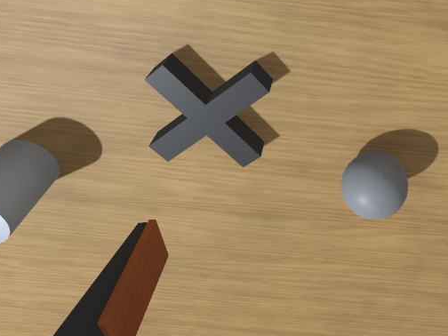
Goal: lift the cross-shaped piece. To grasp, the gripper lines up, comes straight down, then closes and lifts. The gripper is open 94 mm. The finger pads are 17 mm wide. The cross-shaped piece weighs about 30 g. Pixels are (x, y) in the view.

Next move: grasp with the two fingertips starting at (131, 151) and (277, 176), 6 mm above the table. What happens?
A finger catches its edge, and pushes it aside.
